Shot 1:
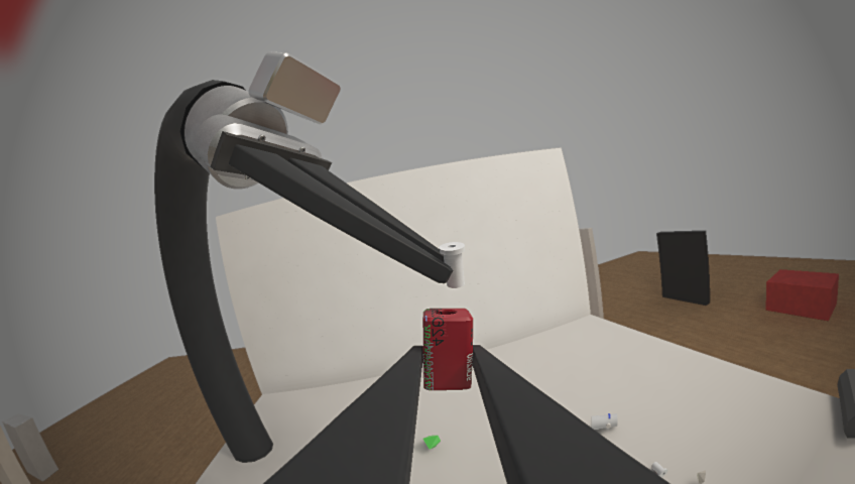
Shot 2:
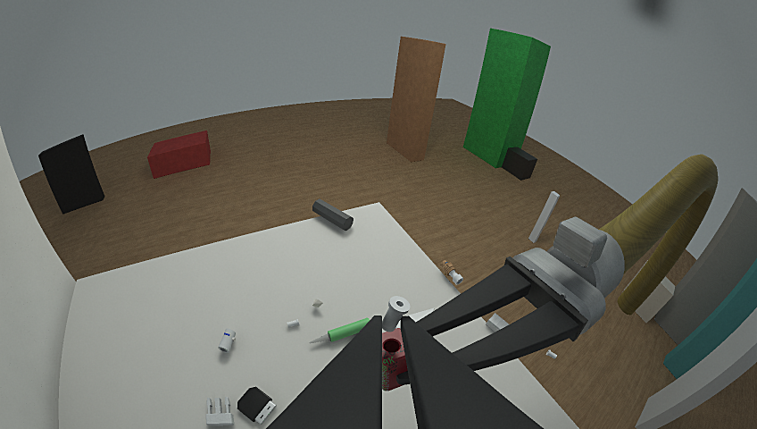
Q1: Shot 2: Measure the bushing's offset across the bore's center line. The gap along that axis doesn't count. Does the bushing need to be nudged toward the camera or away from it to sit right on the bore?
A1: Toward it

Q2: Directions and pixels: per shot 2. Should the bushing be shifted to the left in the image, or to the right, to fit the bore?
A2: It should be shifted to the right.

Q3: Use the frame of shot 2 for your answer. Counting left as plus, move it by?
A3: -2.4 mm

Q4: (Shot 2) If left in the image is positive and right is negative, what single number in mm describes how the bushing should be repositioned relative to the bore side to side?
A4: -2.4 mm

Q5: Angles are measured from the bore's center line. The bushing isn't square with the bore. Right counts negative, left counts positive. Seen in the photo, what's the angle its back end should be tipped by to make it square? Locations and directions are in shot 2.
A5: 18°

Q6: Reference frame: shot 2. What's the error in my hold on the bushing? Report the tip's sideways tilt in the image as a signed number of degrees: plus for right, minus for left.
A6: -18°
